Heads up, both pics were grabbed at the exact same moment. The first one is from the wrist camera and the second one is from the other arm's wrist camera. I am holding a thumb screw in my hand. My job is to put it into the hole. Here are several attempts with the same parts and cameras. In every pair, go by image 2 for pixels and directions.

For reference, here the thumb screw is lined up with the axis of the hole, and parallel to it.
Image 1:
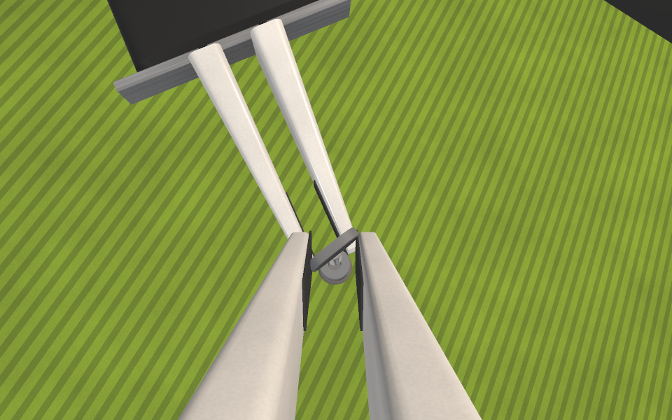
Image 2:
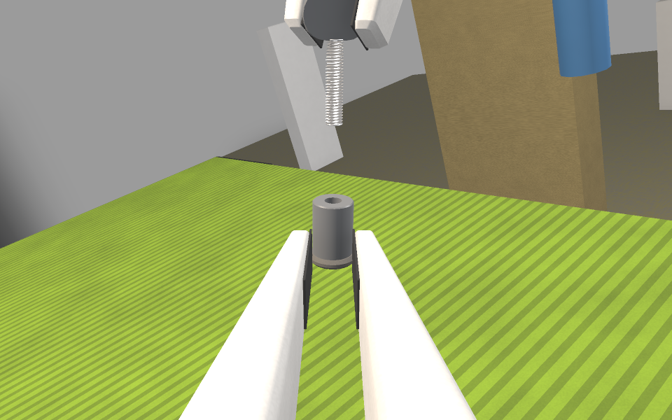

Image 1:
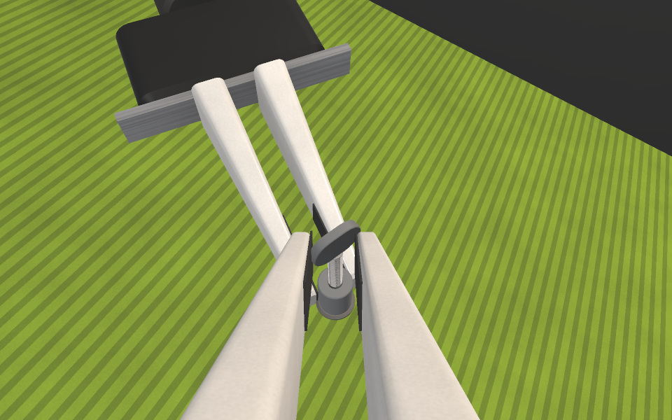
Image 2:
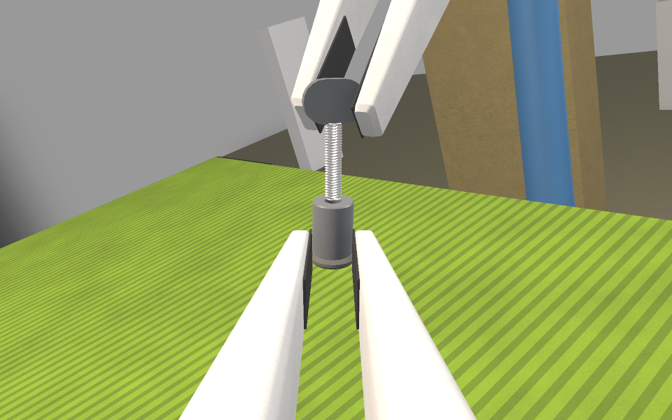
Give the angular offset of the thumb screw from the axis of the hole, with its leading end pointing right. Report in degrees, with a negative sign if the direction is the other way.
0
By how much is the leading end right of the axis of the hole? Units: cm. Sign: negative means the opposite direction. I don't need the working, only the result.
0.00
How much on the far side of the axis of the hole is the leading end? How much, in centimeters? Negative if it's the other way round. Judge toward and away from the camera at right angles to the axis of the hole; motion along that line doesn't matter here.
0.00
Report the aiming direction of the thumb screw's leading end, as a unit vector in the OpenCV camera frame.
[-0.01, 0.93, 0.37]

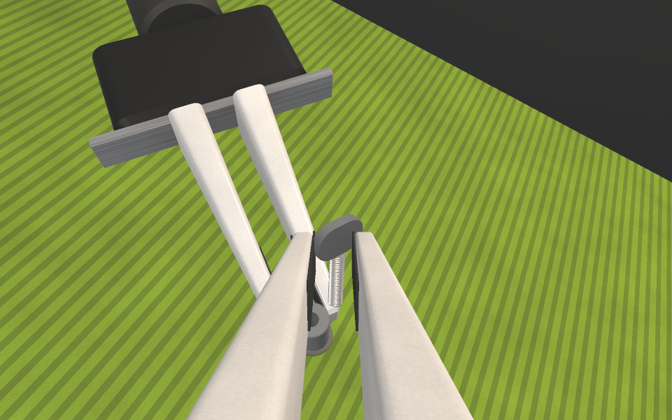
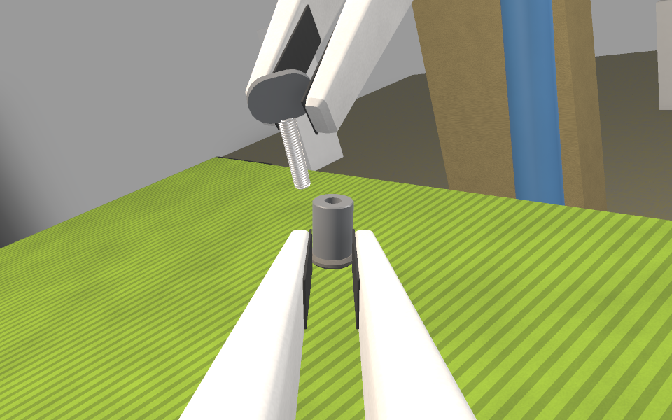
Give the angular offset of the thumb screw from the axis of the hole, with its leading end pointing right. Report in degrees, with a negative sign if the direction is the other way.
+10
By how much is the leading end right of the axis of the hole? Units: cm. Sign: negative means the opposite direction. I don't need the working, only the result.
-1.10
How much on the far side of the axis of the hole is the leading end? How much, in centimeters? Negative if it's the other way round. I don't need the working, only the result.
-0.04
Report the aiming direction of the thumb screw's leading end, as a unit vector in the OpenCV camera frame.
[0.15, 0.76, 0.64]
